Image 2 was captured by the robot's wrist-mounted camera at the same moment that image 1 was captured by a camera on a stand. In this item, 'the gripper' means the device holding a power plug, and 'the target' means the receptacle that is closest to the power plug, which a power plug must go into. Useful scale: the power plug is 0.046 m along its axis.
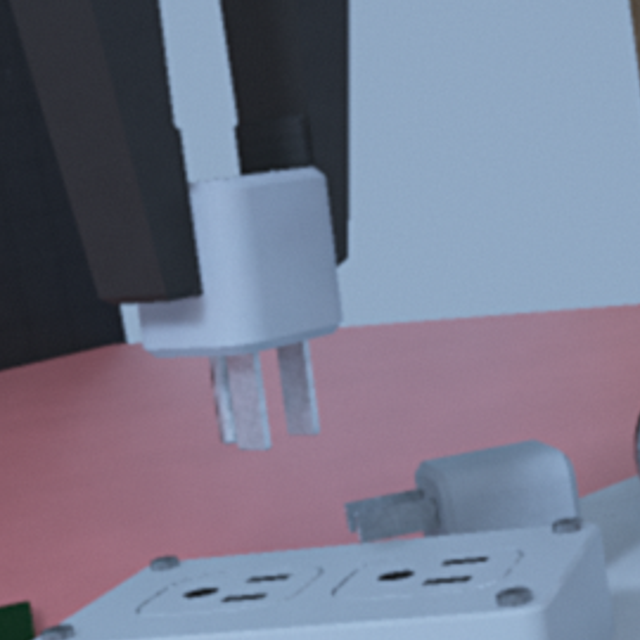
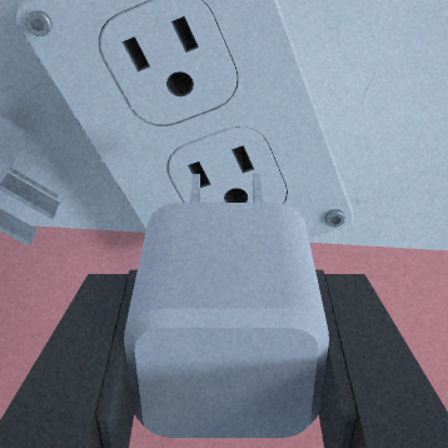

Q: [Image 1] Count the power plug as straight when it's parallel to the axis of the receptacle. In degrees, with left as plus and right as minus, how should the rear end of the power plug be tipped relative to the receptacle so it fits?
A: +2°

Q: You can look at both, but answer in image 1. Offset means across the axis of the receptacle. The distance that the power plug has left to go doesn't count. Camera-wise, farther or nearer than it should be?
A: Nearer

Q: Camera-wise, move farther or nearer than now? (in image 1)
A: Farther

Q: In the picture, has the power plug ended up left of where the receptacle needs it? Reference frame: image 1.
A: No

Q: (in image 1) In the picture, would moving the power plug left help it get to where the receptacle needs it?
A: Yes
